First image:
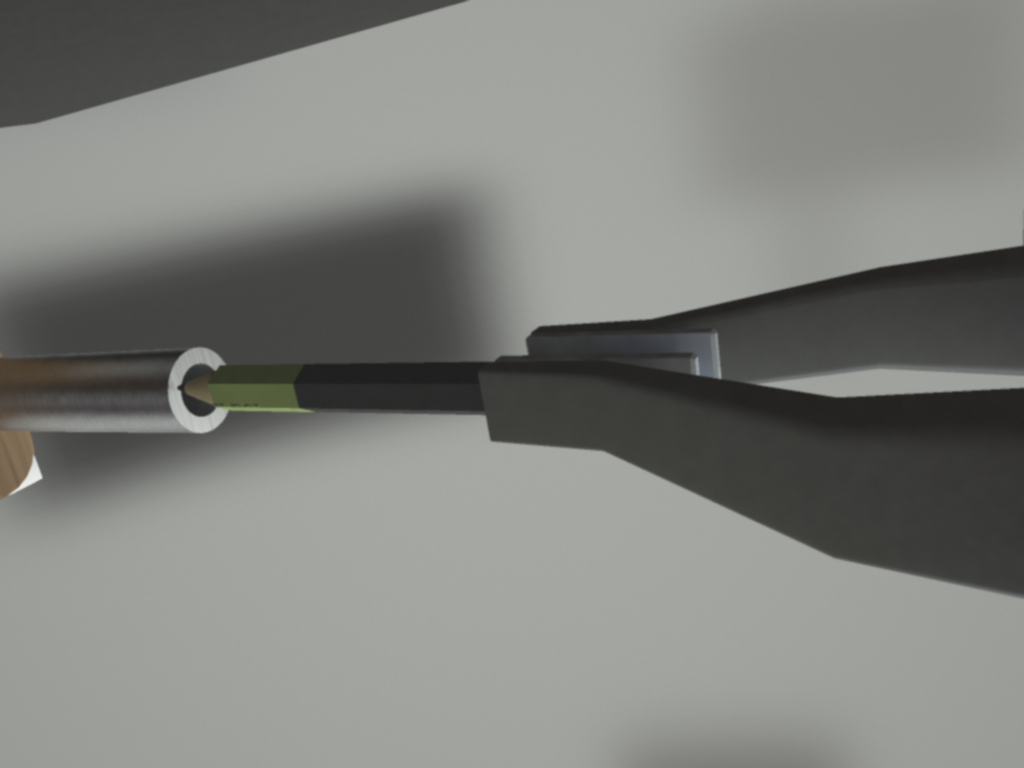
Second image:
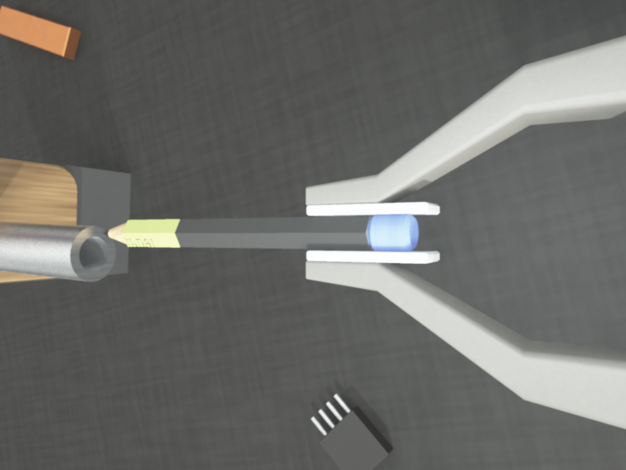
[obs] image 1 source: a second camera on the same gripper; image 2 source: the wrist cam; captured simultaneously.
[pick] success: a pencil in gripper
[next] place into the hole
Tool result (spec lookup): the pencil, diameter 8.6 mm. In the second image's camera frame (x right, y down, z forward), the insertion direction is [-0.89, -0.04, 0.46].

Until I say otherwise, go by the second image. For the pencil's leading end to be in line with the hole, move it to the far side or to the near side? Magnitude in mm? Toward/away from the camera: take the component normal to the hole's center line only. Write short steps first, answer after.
The second image: leading end at (104, 233), hole at (94, 254)
The first image: leading end at (178, 387), hole at (201, 390)
Let g be the gap along the axis, d the offset away from the second image's camera, and s the offset downward in the second image
s ≈ -6.3 mm
In the second image it looks 2.3 mm out along the axis: 0.65 g + 0.76 d + 0.02 s = 2.3
In the first image it looks -4.0 mm out along the axis: 0.71 g - 0.19 d + 0.68 s = -4.0
Solving: g = 1.0 mm, d = 2.3 mm
Answer: 2.3 mm to the near side
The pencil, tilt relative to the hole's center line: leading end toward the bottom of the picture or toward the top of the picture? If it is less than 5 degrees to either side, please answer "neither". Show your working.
Leading end at (104, 233)
50 mm back along its center line: (243, 233)
If it were straight, that would be at (244, 241)
The difference has a component of 8.3 px toward the top of the picture
At about 3.93 px/mm, that's 8.3 / 3.93 = 2.1 mm
Its tail end leans asin(2.1 / 50) = 2° that way, so its leading end points toward the bottom of the picture
Answer: neither
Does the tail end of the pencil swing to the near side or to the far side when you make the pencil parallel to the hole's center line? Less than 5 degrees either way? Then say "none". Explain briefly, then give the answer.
Leading end at (104, 233)
50 mm back along its center line: (243, 233)
If it were straight, that would be at (244, 241)
The difference has a component of 0.7 px to the near side
At about 2.25 px/mm, that's 0.7 / 2.25 = 0.3 mm
Its tail end leans asin(0.3 / 50) = 0° that way
Answer: none
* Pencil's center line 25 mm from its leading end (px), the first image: (283, 388)
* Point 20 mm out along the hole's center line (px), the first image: (284, 388)
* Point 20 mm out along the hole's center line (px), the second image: (144, 258)
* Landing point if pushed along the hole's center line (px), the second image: (102, 233)
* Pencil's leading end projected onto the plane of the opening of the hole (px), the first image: (174, 387)
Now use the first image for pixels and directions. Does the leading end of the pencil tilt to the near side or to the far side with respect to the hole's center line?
Far side
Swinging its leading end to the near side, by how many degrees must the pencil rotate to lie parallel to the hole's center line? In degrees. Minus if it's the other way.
2
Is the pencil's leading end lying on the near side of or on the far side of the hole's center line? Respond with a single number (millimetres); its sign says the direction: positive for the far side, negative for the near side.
-6.7
